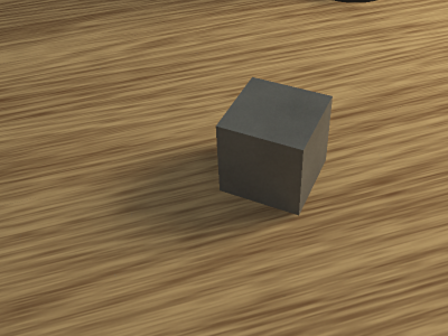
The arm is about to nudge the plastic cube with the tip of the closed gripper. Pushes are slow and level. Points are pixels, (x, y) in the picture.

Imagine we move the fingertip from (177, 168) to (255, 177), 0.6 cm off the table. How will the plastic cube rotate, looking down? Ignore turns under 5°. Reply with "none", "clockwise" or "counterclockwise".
counterclockwise
